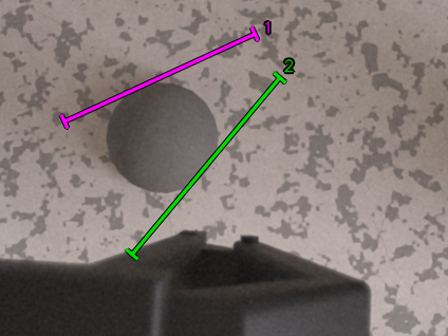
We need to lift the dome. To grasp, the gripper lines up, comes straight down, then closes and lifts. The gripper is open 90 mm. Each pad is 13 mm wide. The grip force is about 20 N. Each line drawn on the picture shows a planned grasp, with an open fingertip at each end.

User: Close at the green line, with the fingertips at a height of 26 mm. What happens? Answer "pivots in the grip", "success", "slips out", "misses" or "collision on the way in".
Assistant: misses
